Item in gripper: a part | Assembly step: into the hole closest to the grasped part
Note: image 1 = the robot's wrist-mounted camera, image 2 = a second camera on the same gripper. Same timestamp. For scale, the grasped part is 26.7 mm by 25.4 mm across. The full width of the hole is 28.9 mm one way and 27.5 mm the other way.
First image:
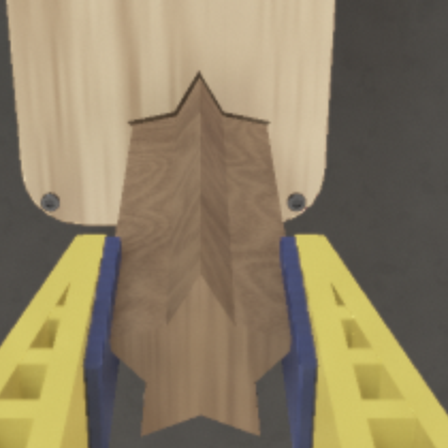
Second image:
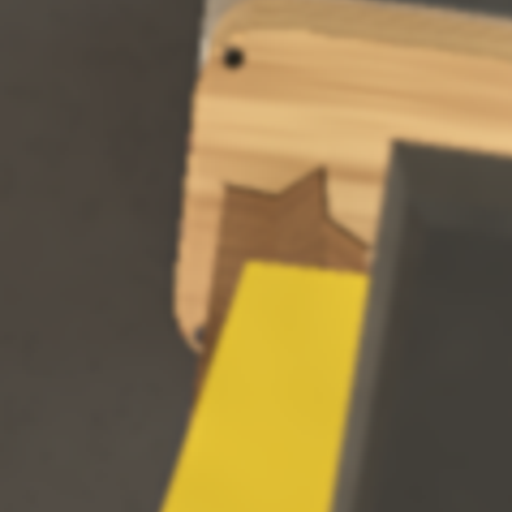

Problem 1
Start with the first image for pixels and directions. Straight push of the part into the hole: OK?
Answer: Yes. It's lined up and straight, so slide it straight in.
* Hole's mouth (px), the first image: (198, 143)
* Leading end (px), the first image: (199, 145)
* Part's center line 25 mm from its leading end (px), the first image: (200, 196)
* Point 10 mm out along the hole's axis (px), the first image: (198, 162)
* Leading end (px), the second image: (285, 239)
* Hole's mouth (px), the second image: (287, 238)
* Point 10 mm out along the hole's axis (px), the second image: (287, 259)
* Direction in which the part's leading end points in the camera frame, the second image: [0.00, -0.49, 0.87]
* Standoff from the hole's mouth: 0 mm
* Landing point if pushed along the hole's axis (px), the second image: (285, 239)
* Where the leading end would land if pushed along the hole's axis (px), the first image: (199, 145)

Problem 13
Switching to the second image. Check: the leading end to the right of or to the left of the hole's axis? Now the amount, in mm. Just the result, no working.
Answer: 0 mm
